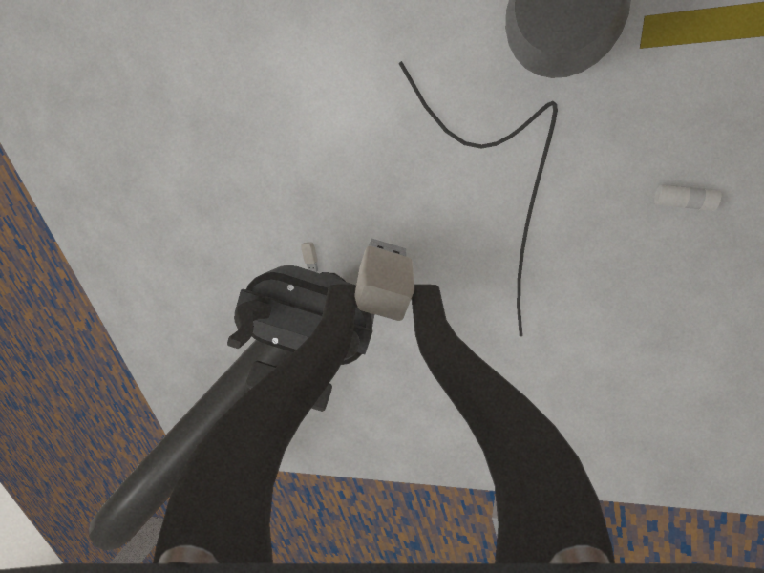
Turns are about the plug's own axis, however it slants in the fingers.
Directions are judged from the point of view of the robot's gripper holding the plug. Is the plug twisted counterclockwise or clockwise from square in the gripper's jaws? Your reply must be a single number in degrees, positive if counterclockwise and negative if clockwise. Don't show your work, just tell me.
-17
